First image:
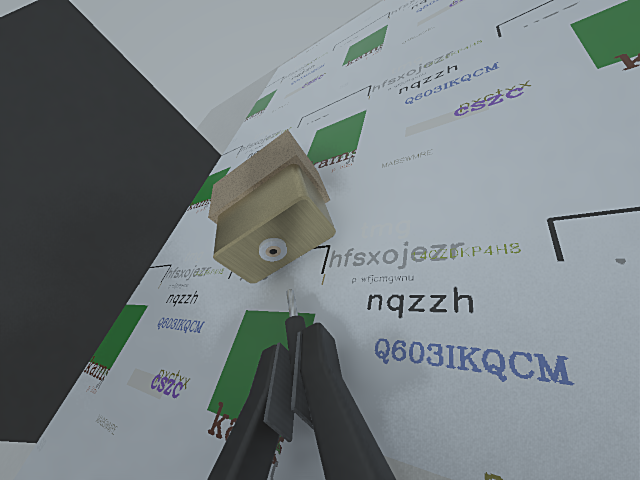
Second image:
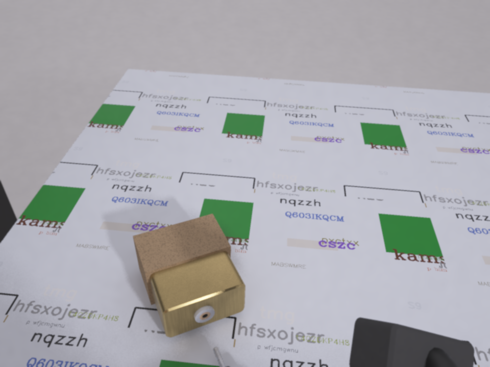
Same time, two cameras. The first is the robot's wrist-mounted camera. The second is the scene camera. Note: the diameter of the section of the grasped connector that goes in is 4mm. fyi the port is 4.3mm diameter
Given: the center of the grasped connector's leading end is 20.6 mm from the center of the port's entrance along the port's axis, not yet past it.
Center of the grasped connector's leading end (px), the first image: (289, 290)
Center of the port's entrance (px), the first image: (273, 251)
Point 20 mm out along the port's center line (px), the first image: (276, 279)
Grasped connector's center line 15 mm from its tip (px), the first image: (293, 315)
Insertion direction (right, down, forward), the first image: [-0.20, -0.66, 0.73]
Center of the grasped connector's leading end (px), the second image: (215, 348)
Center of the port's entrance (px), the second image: (205, 315)
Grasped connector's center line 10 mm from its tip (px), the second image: (220, 360)
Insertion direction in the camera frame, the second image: [-0.41, -0.58, 0.70]
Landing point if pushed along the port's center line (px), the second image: (205, 324)
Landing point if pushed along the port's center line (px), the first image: (285, 262)
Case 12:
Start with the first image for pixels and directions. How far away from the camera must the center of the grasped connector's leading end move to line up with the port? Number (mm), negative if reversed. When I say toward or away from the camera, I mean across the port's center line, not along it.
-9.8
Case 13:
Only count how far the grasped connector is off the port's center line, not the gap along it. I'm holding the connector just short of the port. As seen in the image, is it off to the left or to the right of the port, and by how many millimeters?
To the right, 5.8 mm
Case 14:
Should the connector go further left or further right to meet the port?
left
